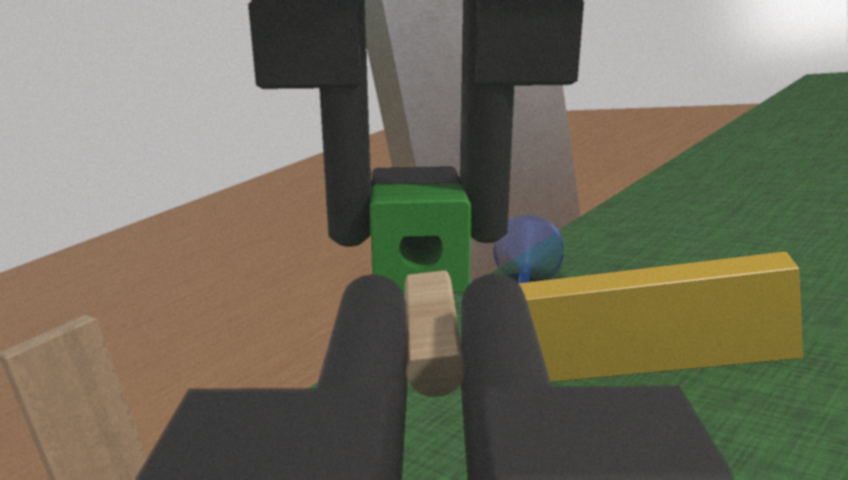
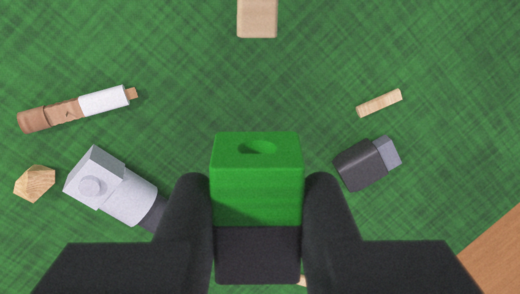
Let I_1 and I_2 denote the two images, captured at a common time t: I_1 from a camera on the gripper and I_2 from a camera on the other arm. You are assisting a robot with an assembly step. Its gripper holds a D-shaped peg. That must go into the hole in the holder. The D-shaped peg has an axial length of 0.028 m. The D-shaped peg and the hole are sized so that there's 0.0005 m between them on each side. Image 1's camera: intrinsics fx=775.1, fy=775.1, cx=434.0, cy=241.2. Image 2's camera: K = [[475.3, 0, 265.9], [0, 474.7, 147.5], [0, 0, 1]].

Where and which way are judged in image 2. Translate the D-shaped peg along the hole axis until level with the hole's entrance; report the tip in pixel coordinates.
(257, 152)
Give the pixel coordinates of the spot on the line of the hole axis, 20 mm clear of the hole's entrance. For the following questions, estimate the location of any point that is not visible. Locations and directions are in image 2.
(256, 57)
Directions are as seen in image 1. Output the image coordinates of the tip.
(428, 284)
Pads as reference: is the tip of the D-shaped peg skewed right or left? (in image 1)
left
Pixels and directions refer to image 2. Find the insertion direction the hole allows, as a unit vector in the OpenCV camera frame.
[0.00, 0.91, 0.42]
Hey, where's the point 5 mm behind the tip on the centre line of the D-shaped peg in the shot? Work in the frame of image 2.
(257, 8)
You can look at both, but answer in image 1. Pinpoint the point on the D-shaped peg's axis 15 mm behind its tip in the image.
(431, 326)
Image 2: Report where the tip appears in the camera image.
(256, 35)
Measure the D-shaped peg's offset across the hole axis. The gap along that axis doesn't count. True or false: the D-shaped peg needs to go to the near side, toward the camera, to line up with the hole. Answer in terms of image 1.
False
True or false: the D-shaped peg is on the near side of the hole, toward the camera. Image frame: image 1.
True
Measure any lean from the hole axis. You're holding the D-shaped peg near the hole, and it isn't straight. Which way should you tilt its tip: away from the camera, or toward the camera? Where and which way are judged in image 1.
away
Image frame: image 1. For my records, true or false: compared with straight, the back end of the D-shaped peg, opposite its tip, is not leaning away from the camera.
False
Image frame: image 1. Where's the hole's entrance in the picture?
(421, 248)
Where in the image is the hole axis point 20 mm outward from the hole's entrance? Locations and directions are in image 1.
(426, 286)
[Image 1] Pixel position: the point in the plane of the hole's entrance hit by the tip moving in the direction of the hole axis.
(420, 237)
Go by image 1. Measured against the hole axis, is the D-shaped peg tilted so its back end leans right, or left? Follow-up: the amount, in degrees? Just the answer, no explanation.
left, 2°
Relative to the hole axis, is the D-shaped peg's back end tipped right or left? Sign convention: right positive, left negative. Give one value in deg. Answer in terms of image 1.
-2
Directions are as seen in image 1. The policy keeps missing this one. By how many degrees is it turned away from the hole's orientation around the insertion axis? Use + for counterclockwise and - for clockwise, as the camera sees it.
6°
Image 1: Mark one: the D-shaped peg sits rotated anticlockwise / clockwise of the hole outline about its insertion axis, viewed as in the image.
anticlockwise
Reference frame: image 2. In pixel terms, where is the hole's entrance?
(257, 148)
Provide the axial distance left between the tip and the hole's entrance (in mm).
24.9 mm
